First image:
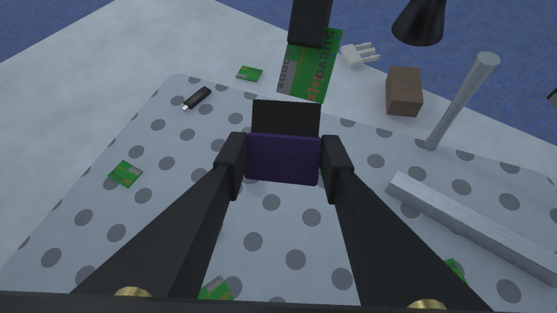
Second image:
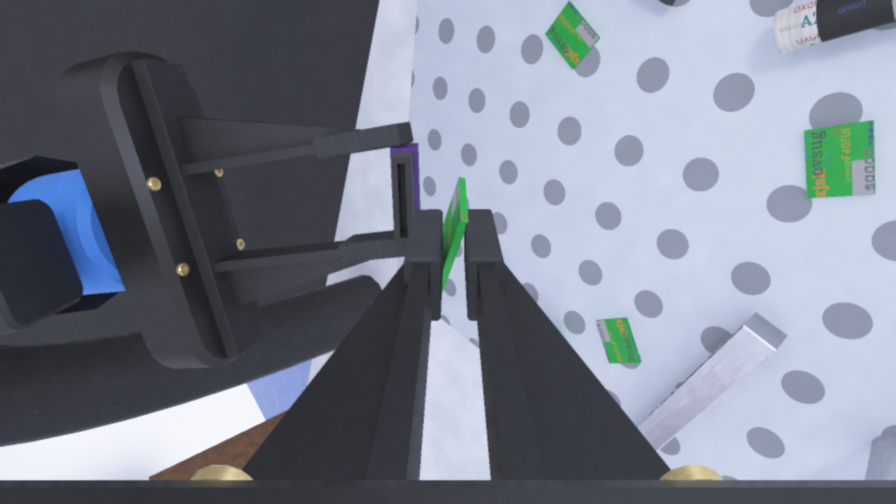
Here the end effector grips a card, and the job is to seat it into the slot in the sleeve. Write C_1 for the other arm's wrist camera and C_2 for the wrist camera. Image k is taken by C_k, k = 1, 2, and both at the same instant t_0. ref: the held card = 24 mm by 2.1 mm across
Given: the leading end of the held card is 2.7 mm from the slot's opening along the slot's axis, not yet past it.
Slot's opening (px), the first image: (287, 101)
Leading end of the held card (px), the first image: (298, 97)
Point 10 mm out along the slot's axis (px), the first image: (289, 77)
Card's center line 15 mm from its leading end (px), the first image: (307, 65)
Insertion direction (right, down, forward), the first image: [-0.07, 0.99, 0.15]
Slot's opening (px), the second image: (402, 201)
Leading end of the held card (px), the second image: (450, 211)
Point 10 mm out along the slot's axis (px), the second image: (400, 208)
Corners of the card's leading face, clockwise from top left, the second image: (458, 176), (465, 178), (442, 244), (436, 242)
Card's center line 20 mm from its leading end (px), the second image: (450, 239)
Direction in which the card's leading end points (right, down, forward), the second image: [0.01, -0.48, 0.88]
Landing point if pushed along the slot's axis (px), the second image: (450, 209)
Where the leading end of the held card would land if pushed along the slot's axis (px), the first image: (298, 103)

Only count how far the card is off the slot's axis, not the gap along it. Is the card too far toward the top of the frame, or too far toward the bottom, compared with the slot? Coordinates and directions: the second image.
Too far toward the bottom

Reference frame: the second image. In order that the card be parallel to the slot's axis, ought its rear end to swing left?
No

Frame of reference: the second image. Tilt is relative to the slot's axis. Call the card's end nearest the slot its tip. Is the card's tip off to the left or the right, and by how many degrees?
The right, 2.3°

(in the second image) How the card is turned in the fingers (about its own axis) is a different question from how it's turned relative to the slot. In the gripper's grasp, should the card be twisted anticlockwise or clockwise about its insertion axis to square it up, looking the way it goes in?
Anticlockwise

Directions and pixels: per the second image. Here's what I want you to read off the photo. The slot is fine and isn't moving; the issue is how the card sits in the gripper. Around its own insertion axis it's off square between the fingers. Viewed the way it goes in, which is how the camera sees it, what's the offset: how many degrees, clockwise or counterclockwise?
17.8 degrees clockwise

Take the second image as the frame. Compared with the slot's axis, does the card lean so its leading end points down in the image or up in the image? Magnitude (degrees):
10.6° up

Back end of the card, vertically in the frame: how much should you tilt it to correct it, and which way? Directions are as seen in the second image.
10.6°, up

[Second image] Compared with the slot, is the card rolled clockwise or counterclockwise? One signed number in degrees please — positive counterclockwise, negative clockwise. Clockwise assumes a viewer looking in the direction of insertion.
-17.7

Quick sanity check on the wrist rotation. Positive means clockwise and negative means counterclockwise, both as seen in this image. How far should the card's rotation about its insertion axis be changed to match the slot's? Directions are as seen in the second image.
-17.7°
